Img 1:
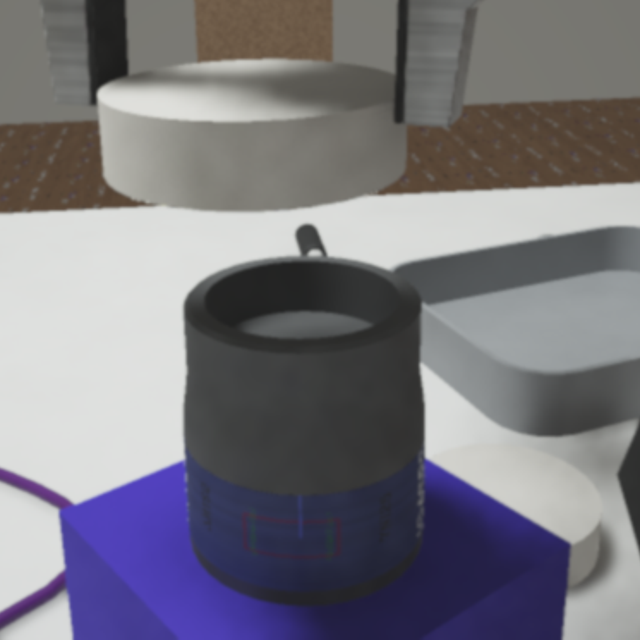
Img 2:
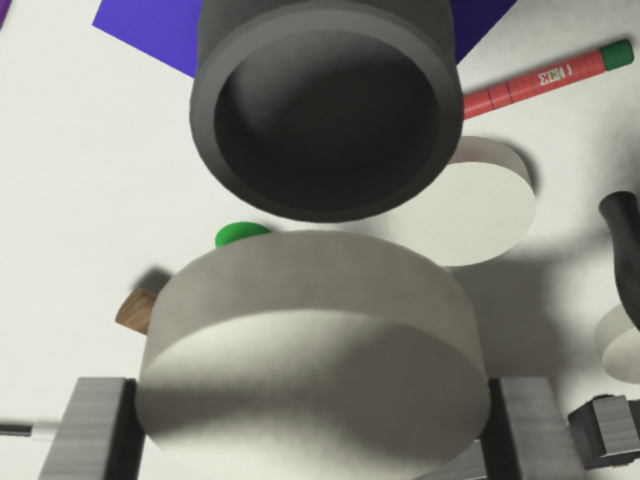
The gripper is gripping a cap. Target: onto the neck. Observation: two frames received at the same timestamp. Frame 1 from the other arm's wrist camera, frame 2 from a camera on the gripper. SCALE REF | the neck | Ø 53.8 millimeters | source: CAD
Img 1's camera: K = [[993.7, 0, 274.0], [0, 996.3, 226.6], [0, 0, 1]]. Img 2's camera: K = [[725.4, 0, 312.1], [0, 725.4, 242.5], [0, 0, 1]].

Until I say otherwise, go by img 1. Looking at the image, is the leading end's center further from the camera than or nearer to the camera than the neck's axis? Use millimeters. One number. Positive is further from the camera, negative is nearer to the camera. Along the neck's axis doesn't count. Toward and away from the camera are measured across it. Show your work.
Img 1: leading end at x=255, y=165, neck at x=301, y=296
Img 2: leading end at x=313, y=340, neck at x=326, y=130
Let g be the gap along the axis, d the offset away from img 1's camera, and s the offset to the right in img 1
s ≈ -9.1 mm
In img 1 it looks 25.6 mm out along the axis: 0.92 g + 0.39 d + 0.01 s = 25.6
In img 2 it looks 37.9 mm out along the axis: 0.61 g - 0.75 d - 0.25 s = 37.9
Solving: g = 35.7 mm, d = -18.4 mm
Final answer: -18.4

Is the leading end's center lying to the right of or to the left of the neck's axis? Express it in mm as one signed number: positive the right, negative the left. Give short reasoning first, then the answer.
Leading end at x=255, y=165, neck at x=301, y=296
Gap along the axis ≈ 35.7 mm
Pushed straight on, it lands at x=260, y=331
Its miss has a component of 41.9 px to the left
Scale that way ≈ 4.61 px/mm
Offset = 41.9 / 4.61 = 9.1 mm
Final answer: -9.1
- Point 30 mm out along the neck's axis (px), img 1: x=299, y=167
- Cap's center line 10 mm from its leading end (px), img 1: x=253, y=115
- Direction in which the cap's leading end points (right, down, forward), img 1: [0.02, 0.94, 0.33]
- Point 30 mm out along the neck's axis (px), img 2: x=327, y=242
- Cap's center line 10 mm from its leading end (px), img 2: x=312, y=388
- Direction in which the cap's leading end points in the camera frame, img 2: [0.00, -0.73, 0.69]
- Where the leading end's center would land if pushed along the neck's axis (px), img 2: x=313, y=205
